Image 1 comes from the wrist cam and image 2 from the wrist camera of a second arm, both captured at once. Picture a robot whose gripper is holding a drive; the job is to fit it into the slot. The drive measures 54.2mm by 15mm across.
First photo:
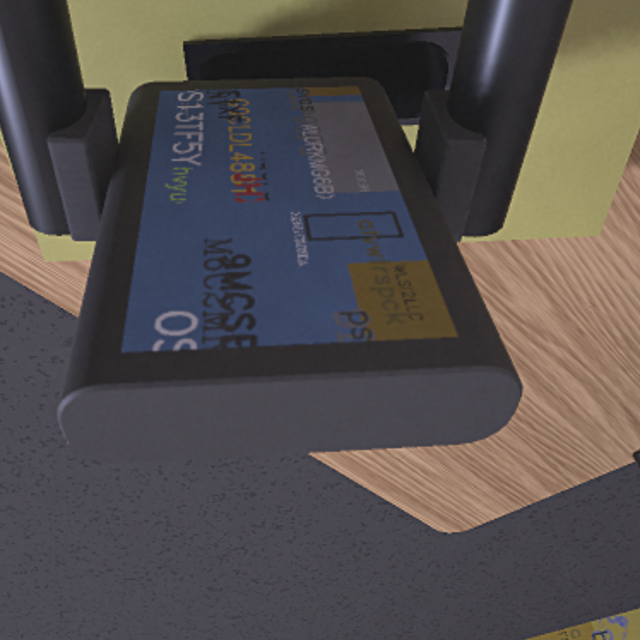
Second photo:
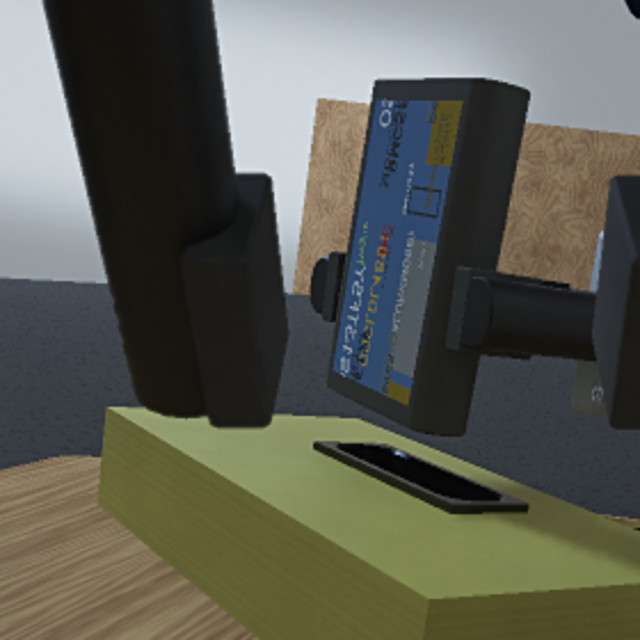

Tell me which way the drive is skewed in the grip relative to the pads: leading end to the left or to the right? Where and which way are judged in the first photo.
Left
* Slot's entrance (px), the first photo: [323, 86]
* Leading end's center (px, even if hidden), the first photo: [258, 112]
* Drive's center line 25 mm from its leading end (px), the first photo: [266, 175]
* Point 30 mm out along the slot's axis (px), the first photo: [337, 154]
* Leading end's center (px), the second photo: [390, 408]
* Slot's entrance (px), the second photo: [414, 470]
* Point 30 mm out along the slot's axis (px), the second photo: [433, 347]
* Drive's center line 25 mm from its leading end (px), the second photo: [408, 310]
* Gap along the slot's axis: 12.2 mm
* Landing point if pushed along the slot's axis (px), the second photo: [383, 455]
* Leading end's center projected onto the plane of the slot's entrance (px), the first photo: [258, 87]
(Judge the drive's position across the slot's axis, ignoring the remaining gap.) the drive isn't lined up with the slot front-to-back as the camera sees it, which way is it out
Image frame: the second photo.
back, away from the camera
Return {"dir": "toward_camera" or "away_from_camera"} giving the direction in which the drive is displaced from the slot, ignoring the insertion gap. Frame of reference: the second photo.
{"dir": "away_from_camera"}
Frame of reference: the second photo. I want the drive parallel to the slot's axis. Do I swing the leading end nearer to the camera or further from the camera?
Nearer
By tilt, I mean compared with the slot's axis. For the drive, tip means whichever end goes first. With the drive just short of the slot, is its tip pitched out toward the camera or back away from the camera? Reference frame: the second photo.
Back away from the camera
